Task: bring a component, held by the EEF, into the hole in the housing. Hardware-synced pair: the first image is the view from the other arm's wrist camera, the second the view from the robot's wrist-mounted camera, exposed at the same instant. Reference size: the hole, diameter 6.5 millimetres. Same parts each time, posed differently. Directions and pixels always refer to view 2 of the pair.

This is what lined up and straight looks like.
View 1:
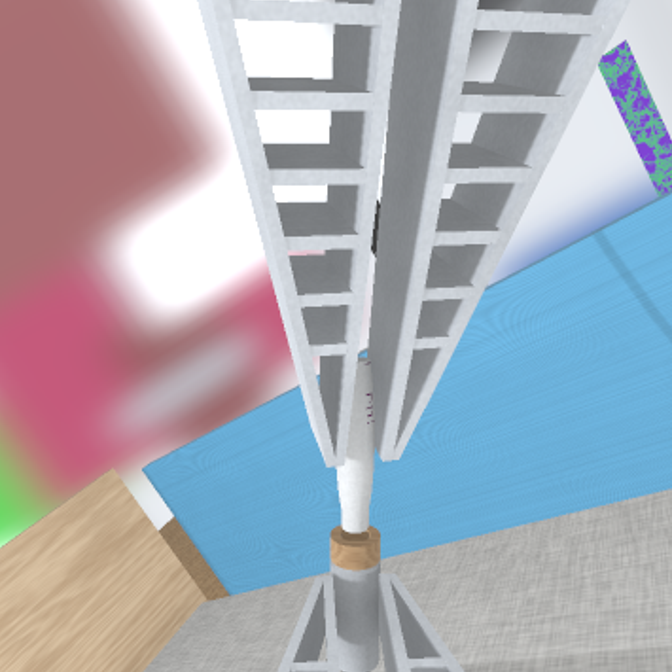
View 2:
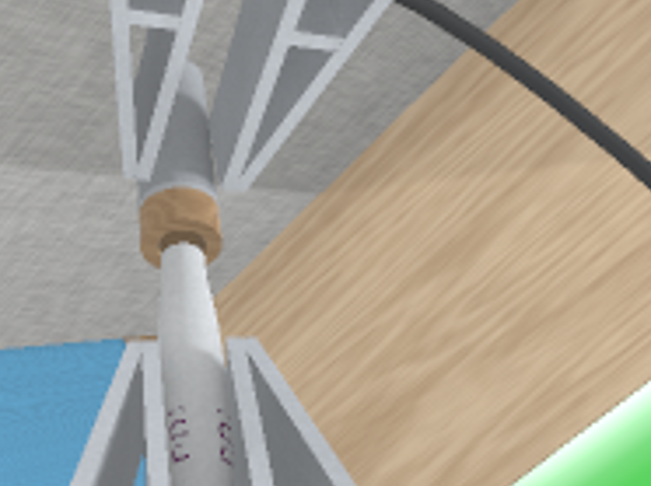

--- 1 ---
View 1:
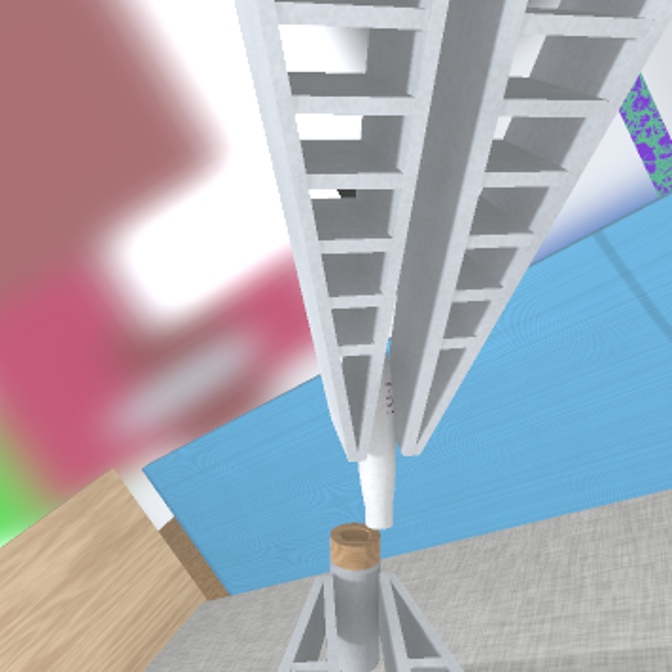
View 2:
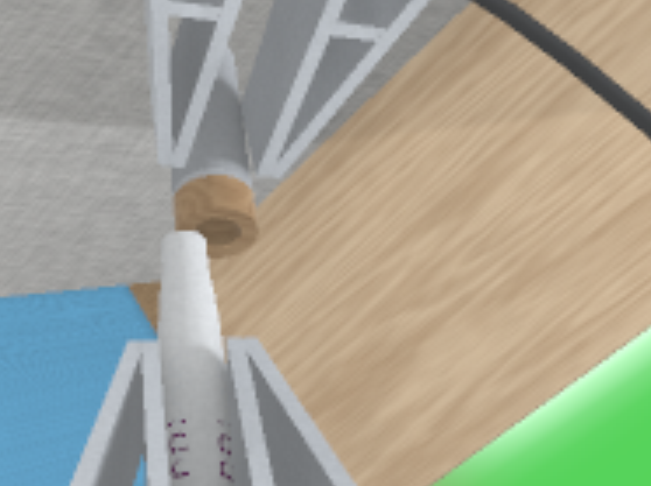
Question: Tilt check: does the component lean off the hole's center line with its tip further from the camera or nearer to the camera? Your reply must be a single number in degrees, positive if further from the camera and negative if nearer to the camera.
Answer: -9
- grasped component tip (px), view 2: (183, 240)
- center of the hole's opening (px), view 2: (216, 234)
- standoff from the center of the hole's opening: 3.0 mm

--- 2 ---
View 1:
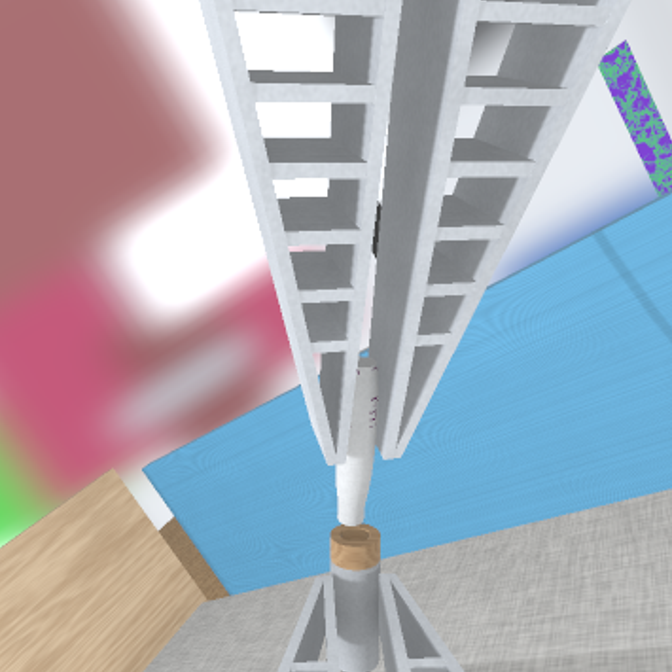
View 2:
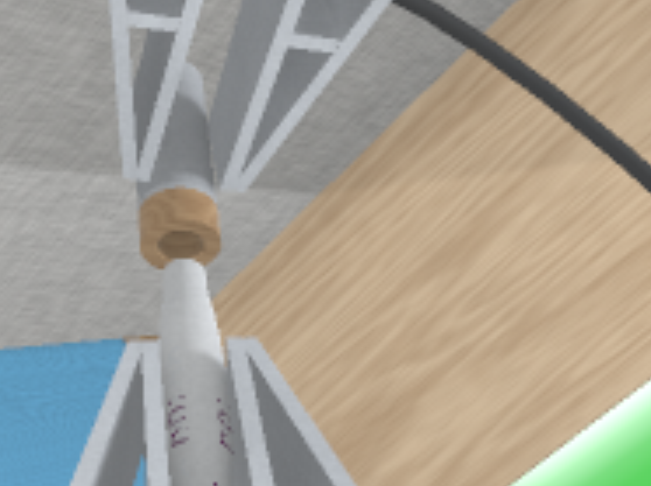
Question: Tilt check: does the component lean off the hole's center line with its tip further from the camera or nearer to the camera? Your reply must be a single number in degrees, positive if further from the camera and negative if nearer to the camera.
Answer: +10
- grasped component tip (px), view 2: (183, 273)
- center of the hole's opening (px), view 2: (180, 246)
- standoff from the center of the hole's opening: 2.7 mm
